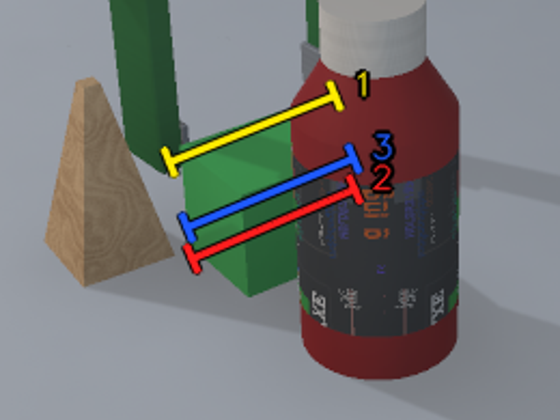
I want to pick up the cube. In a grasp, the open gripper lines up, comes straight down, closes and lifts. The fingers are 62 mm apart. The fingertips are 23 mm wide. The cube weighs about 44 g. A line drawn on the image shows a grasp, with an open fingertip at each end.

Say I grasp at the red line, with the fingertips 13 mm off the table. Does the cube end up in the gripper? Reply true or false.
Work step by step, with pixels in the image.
Open fingertips: (192, 258) and (354, 189)
Way in: clear.
The fingers overlap it by 23 mm from their tips.
Width at the pads: 37 mm
Once gripped, the pads press on it head-on.
Weight: about 44 g
Center of mass: (264, 202), 6 mm horizontally from the middle of where it's gripped
The pads can hold that.
Answer: true
